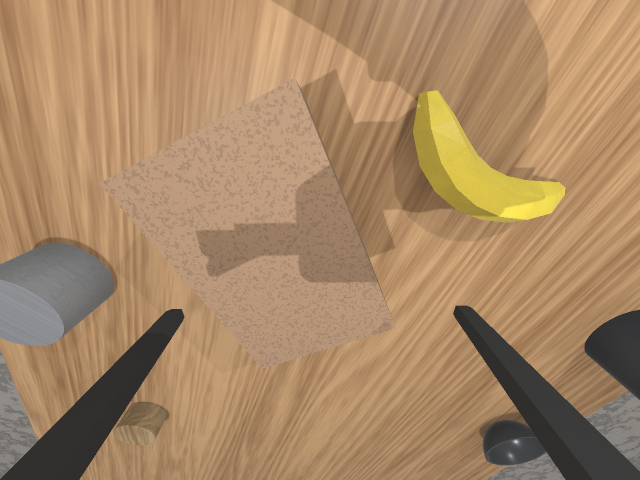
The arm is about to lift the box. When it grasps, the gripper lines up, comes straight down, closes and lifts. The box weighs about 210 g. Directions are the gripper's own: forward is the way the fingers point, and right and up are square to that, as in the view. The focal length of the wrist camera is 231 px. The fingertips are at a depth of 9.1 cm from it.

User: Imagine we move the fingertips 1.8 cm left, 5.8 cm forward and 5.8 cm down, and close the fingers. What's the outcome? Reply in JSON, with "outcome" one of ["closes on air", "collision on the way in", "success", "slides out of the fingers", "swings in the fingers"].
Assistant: {"outcome": "slides out of the fingers"}
